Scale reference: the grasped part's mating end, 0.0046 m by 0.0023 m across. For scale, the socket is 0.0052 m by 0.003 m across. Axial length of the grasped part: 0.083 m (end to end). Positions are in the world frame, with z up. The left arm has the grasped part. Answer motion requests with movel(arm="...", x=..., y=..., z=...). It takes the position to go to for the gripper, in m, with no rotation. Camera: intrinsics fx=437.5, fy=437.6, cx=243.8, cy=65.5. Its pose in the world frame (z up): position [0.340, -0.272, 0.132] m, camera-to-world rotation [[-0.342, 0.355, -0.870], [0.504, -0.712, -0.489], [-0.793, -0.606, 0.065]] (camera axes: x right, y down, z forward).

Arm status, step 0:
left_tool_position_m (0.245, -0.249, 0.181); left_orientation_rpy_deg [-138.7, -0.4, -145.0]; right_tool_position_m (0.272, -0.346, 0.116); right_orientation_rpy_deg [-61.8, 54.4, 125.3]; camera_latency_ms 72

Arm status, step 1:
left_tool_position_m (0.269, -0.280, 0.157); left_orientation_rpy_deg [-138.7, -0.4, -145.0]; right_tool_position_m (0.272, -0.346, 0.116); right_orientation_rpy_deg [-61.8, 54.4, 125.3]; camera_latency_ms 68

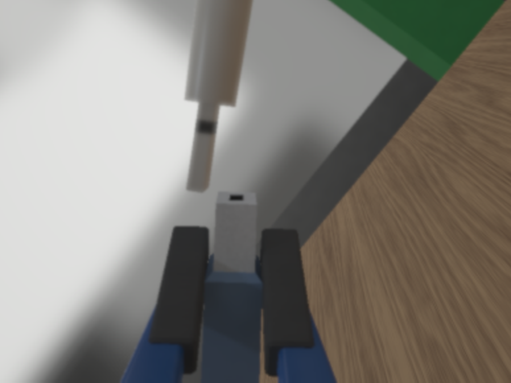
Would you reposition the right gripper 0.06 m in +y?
movel(arm="right", x=0.272, y=-0.286, z=0.116)
